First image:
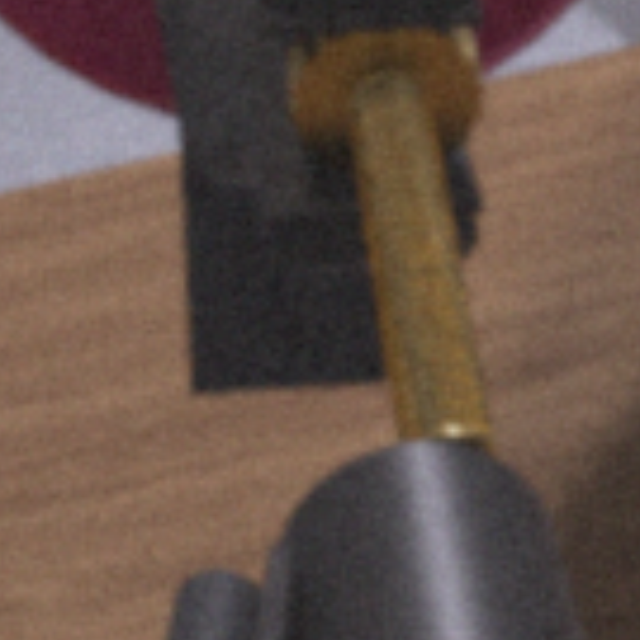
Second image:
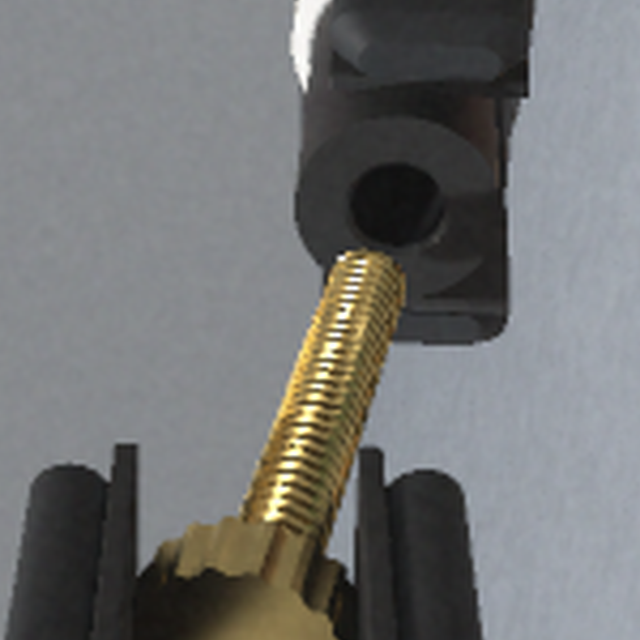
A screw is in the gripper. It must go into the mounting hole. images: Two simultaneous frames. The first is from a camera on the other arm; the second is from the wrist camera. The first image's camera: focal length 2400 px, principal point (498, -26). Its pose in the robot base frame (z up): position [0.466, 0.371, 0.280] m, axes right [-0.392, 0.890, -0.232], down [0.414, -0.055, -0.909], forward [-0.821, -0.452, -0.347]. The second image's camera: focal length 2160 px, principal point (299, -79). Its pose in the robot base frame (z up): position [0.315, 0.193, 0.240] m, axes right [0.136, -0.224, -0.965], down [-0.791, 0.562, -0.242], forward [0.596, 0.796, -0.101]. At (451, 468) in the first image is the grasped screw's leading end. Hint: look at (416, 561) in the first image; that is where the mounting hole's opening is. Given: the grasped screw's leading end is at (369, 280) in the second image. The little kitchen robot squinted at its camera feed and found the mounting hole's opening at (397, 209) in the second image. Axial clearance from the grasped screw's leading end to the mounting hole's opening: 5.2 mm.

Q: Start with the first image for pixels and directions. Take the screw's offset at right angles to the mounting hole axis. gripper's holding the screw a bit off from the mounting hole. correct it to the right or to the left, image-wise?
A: to the left
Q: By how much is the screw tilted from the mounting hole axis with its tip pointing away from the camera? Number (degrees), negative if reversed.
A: 9
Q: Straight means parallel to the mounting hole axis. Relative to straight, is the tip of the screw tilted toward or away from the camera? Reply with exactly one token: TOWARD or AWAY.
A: AWAY
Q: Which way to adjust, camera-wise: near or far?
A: Far.
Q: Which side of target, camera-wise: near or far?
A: Near.
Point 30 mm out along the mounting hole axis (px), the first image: (362, 258)
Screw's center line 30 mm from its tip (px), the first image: (392, 127)
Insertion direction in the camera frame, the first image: [0.14, 0.38, -0.92]
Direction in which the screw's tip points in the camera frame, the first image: [0.13, 0.51, -0.85]
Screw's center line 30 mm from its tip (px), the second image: (265, 584)
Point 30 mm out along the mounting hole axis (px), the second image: (390, 494)
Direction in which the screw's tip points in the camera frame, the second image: [0.21, -0.36, 0.91]
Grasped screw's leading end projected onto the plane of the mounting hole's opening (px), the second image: (371, 238)
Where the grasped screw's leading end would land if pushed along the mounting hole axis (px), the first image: (464, 530)
